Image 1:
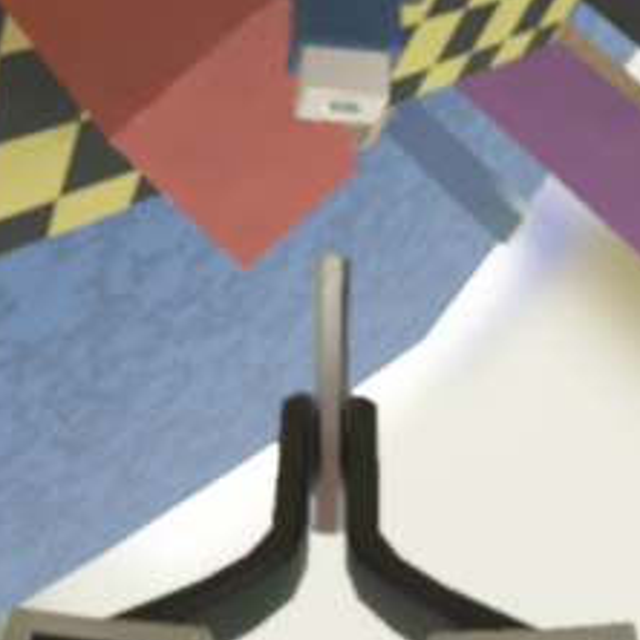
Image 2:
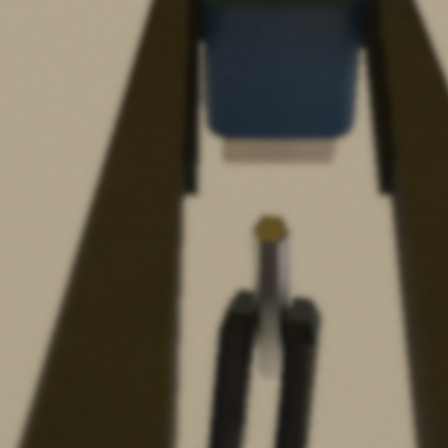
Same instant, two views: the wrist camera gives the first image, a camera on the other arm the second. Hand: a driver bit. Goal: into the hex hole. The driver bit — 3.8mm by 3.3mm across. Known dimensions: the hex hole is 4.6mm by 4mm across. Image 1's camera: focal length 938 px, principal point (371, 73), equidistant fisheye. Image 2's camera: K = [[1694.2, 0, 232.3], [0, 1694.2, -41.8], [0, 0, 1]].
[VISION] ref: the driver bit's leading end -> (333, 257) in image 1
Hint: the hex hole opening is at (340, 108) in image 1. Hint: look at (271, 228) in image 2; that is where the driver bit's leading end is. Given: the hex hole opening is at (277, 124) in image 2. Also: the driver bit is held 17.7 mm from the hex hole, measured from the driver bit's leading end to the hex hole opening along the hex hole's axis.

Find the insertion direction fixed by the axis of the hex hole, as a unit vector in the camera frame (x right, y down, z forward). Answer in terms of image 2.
[0.00, -0.67, -0.75]
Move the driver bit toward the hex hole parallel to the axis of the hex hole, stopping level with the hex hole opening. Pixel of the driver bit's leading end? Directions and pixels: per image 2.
(274, 121)
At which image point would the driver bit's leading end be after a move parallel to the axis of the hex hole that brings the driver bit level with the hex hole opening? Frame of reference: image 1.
(338, 109)
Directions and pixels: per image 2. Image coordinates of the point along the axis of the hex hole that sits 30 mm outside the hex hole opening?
(271, 296)
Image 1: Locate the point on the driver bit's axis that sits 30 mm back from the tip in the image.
(329, 526)
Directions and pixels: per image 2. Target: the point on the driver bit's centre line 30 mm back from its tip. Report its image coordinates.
(272, 363)
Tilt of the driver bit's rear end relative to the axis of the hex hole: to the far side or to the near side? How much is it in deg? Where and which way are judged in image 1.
Far side, 3 degrees
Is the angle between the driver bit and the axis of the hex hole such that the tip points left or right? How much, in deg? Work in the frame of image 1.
Left, 1 degree
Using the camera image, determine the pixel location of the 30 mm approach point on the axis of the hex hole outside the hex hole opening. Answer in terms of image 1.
(332, 367)
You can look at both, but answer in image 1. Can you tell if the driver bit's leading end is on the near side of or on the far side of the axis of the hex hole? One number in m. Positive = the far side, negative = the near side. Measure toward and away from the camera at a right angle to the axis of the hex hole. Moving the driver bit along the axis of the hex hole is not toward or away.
0.000
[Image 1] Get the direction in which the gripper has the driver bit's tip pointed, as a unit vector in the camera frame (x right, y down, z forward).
[0.01, -0.94, 0.34]
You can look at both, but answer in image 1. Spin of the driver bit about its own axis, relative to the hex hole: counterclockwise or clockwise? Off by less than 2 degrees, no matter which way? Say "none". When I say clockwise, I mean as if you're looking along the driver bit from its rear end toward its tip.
Counterclockwise
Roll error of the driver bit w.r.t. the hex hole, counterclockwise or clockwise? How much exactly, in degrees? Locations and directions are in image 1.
Counterclockwise, 9 degrees
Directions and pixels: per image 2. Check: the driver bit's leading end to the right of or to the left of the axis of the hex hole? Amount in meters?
0.000 m
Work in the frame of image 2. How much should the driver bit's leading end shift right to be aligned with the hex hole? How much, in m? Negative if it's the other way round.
0.000
